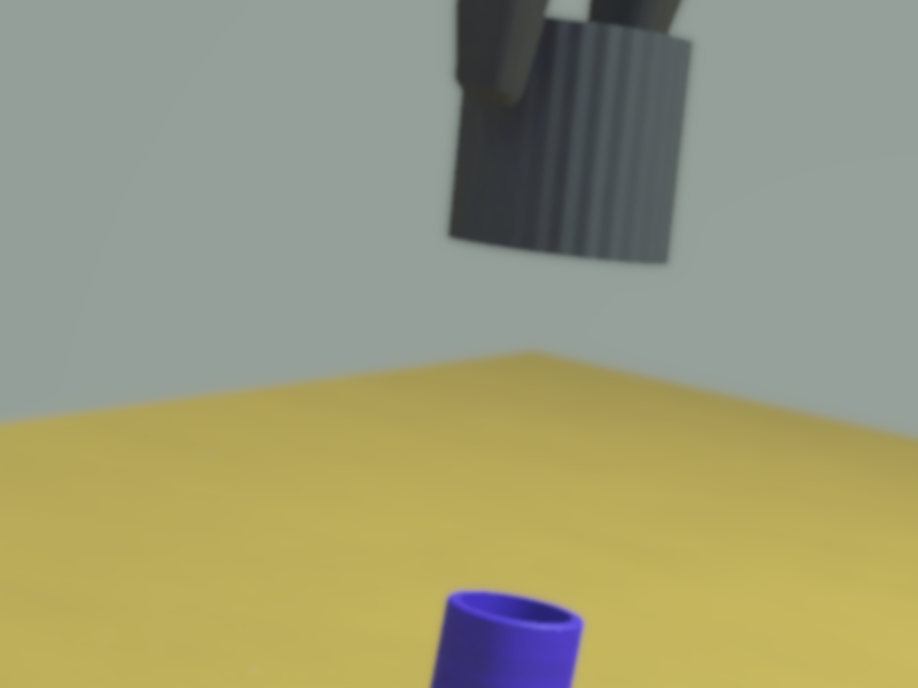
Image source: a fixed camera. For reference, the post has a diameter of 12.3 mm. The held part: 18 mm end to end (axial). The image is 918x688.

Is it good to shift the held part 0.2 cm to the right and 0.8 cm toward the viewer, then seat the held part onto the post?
Not yet. That move goes the wrong way. Tilt the held part's back end 4.9° to the right, pivoting on its lower end. Move the held part 0.2 cm to the right and 0.8 cm away from the viewer. Then slide it straight on.
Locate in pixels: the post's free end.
(516, 608)
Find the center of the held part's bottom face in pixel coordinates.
(558, 250)
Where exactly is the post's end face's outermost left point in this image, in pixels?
(447, 595)
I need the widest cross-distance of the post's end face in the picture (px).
139 px
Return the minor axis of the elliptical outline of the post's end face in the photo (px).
28 px
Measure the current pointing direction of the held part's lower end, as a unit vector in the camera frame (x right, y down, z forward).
[-0.13, 0.98, 0.16]
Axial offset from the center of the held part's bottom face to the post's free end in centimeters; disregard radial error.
3.2 cm
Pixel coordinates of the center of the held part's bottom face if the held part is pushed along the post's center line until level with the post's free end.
(487, 622)
